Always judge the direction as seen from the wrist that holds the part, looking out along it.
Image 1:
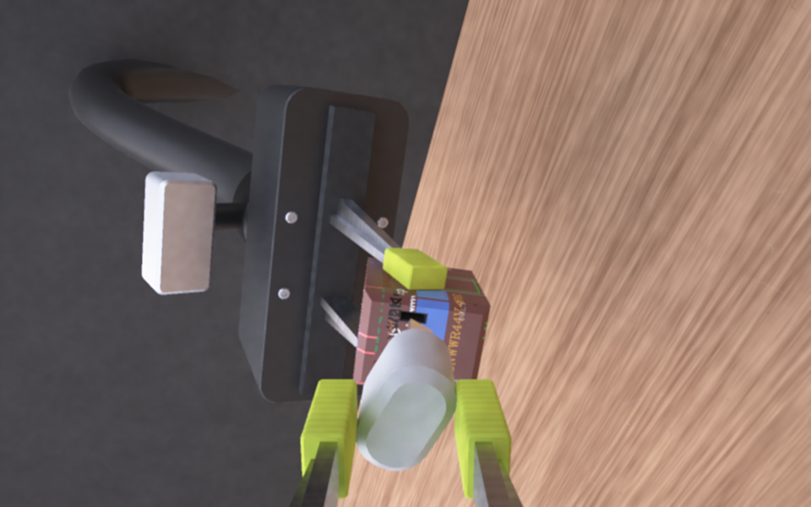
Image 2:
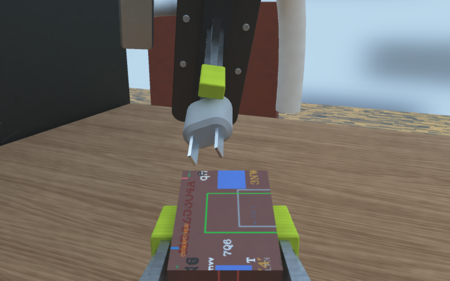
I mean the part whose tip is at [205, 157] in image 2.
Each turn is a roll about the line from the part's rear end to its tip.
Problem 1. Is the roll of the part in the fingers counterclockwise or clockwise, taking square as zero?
Clockwise
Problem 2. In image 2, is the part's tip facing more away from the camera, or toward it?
Toward
